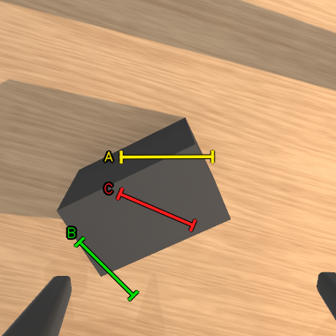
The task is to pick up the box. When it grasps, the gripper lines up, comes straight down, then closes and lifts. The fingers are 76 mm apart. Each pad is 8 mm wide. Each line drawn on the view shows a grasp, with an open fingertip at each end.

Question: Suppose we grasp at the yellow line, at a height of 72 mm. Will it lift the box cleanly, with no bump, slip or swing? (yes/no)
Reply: no
